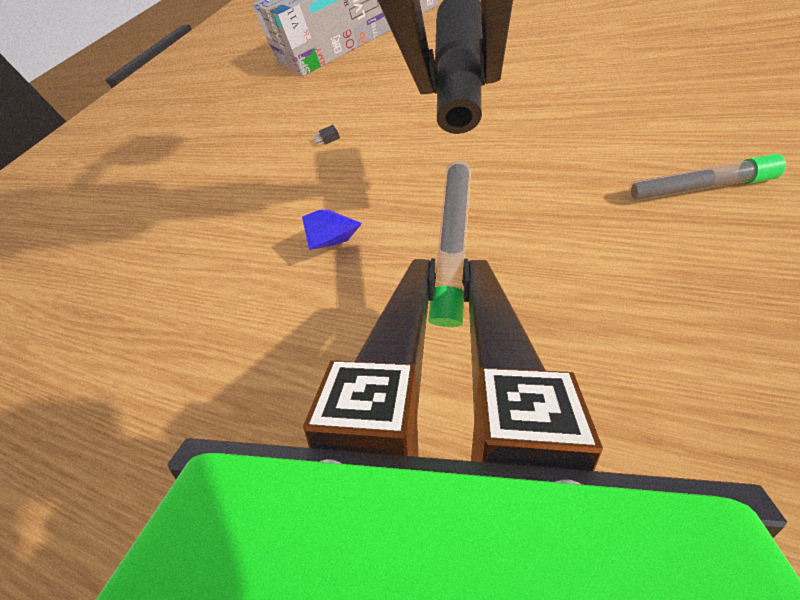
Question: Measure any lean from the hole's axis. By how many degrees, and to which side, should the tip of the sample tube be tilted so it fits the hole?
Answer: 4° to the left

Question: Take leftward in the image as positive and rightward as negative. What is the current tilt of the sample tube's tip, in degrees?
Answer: -4°

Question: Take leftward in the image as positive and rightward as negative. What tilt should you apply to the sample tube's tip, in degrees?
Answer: 4°

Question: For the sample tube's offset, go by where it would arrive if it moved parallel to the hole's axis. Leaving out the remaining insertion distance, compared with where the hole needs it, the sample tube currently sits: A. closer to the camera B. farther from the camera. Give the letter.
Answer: A

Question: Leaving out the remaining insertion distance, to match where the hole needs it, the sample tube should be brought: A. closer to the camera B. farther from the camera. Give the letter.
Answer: B
